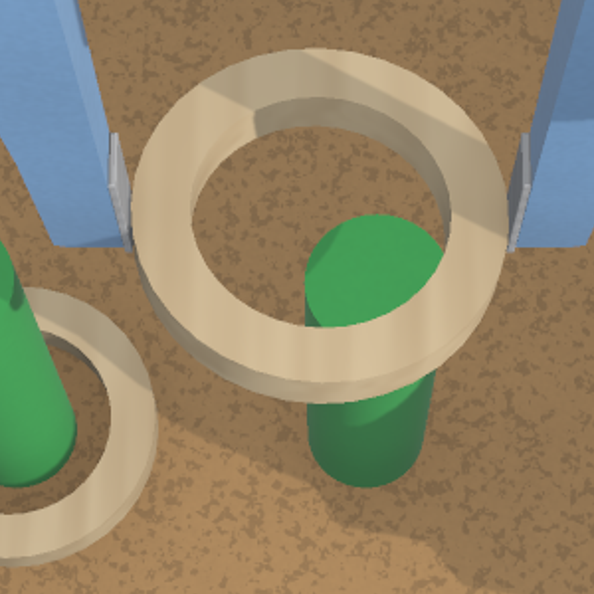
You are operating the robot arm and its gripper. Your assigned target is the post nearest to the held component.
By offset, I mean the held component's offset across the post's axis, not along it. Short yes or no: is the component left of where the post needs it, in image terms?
Yes
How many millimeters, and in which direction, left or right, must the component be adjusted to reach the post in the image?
5.9 mm, right
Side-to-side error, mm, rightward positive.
-5.9 mm
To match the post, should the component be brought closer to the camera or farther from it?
Closer
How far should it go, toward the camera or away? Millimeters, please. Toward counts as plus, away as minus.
+0.9 mm
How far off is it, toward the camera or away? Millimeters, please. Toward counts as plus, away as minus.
-0.9 mm
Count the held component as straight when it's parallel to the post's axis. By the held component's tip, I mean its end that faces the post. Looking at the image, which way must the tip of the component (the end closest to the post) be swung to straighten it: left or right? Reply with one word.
right
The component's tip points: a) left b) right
a
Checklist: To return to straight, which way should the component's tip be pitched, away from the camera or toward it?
The tip should be pitched 5° away from the camera.
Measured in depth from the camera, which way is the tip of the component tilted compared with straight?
Toward the camera
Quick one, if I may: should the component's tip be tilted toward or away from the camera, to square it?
Away
